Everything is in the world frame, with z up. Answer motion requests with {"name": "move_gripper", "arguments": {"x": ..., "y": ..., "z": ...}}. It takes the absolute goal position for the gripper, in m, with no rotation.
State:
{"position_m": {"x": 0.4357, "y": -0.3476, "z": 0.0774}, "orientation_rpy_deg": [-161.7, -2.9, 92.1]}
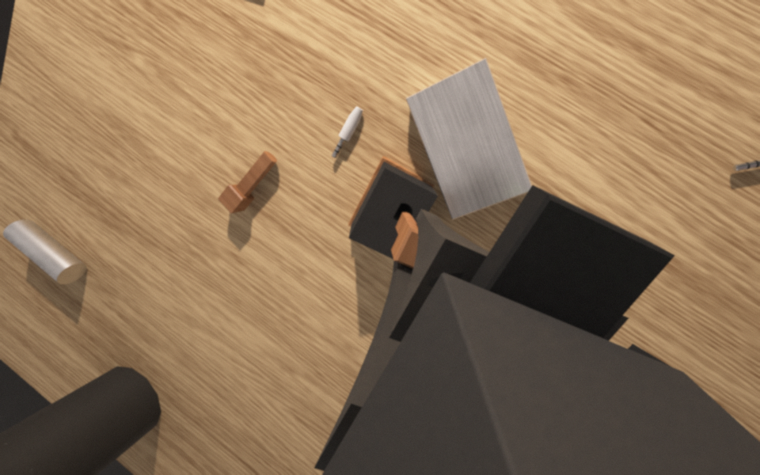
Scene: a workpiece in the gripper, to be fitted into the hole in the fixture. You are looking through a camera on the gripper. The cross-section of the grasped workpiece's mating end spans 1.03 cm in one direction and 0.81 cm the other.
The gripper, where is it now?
{"x": 0.4357, "y": -0.3476, "z": 0.0774}
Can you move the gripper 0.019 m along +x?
{"name": "move_gripper", "arguments": {"x": 0.4547, "y": -0.3476, "z": 0.0774}}
